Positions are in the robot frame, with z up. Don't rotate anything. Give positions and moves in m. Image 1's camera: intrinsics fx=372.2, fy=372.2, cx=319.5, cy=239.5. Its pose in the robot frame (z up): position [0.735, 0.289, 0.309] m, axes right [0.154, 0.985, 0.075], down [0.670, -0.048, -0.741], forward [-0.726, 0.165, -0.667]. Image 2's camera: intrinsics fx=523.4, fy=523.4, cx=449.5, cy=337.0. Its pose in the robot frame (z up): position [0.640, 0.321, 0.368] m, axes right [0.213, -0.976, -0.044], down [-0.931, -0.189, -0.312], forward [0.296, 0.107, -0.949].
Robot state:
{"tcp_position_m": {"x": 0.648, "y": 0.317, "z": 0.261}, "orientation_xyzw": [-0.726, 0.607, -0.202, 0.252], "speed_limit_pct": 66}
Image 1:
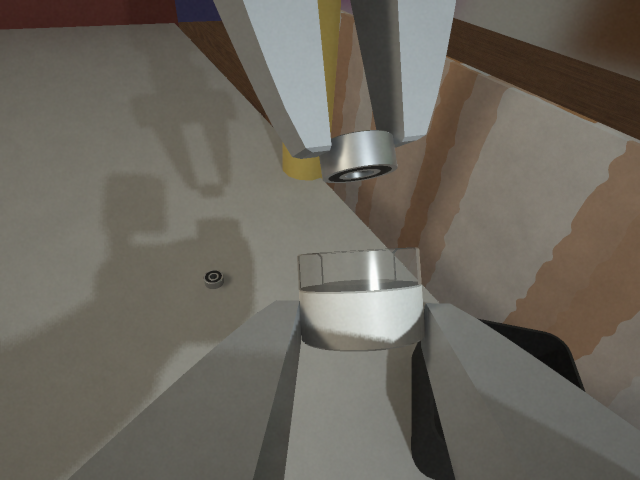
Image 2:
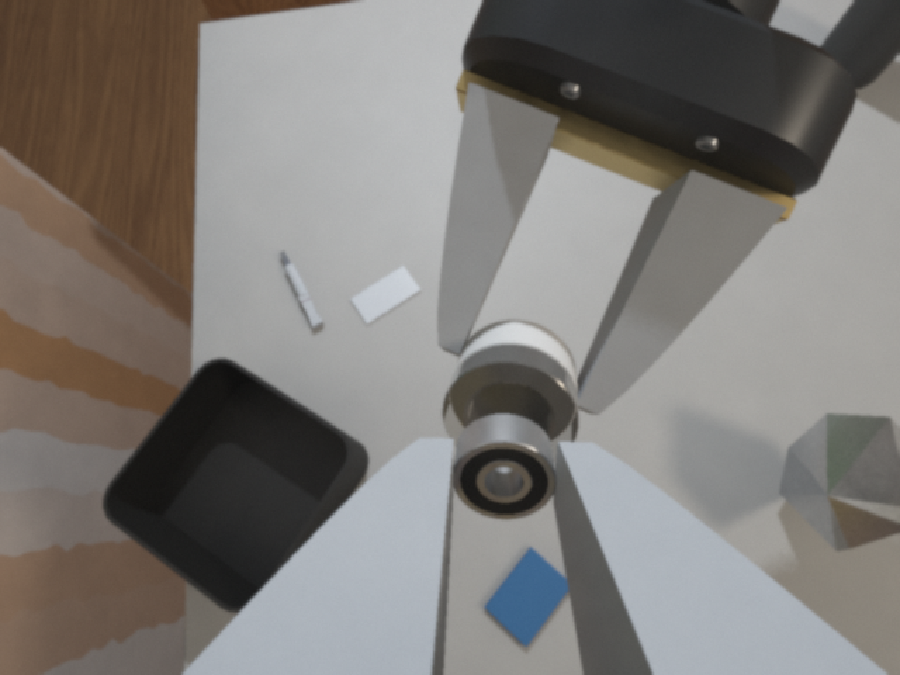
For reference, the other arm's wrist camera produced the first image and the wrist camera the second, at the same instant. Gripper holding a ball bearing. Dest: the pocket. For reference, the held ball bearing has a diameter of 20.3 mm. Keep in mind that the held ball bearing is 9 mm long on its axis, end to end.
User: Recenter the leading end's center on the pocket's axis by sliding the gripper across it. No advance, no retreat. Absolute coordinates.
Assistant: {"x": 0.644, "y": 0.317, "z": 0.256}
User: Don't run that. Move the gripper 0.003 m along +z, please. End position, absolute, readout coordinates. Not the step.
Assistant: {"x": 0.648, "y": 0.317, "z": 0.264}
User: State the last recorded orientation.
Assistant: [-0.726, 0.607, -0.202, 0.252]
